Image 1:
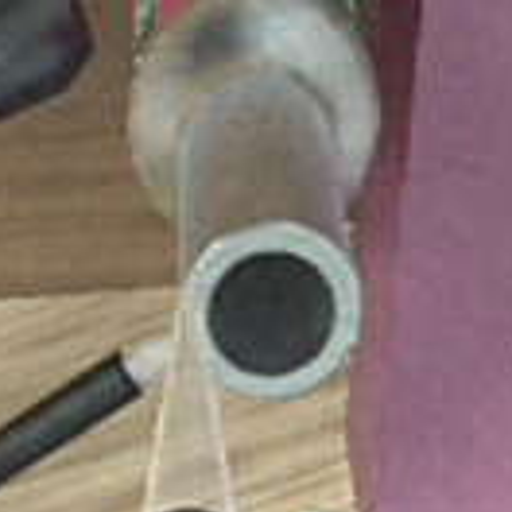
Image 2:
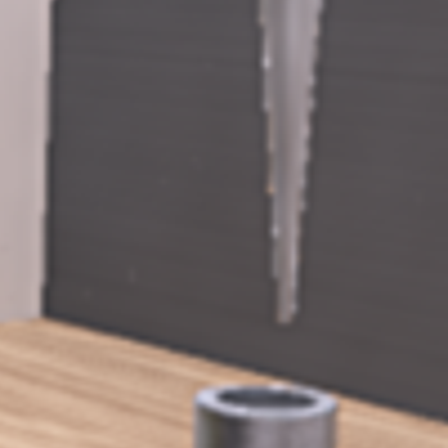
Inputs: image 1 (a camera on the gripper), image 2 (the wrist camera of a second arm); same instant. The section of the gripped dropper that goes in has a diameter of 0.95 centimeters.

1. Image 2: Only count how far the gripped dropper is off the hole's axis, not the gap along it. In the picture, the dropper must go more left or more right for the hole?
More left
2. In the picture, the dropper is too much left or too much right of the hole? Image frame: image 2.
Too much right
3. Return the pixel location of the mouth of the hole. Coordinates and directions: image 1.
[271, 315]
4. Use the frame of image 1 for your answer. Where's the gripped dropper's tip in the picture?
[188, 294]
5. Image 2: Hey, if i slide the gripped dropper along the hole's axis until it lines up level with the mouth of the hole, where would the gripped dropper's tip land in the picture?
[282, 384]
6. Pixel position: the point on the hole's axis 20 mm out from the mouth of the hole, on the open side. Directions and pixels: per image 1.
[278, 390]
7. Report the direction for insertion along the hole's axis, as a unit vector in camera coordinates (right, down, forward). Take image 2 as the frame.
[-0.04, 0.99, 0.12]
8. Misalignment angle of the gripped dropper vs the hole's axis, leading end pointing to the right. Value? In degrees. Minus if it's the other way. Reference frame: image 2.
2
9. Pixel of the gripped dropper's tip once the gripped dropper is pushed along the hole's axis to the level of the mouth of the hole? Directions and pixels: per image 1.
[188, 260]
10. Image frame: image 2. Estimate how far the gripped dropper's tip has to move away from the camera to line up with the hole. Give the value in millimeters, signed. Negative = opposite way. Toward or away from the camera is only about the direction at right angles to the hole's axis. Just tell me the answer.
-11.7
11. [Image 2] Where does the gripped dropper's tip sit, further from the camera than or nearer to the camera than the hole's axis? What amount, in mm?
further, 11.7 mm
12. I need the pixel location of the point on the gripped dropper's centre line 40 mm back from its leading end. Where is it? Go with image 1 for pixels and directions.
[188, 474]
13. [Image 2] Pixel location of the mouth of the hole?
[266, 399]
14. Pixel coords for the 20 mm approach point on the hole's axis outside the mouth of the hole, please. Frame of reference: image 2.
[272, 266]
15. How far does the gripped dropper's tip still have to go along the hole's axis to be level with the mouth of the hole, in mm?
9.7 mm
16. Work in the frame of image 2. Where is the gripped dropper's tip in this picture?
[285, 322]
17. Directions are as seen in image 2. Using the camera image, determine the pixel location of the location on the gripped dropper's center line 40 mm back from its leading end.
[289, 62]
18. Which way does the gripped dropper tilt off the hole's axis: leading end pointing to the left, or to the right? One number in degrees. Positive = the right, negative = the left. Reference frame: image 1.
0
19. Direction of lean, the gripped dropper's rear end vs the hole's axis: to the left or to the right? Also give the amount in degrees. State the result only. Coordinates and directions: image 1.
0°
